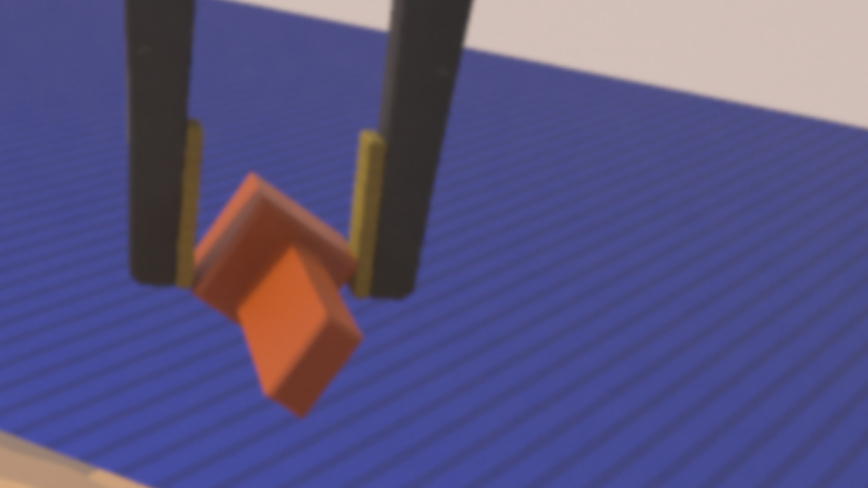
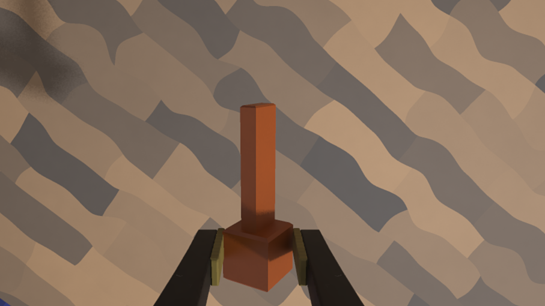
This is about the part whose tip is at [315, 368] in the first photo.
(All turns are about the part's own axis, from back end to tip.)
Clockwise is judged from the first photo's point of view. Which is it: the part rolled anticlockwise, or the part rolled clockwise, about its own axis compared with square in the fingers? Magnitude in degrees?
clockwise, 31 degrees

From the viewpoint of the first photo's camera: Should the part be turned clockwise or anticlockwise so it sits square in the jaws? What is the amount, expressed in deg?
anticlockwise, 31 degrees

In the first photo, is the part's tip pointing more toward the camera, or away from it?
toward
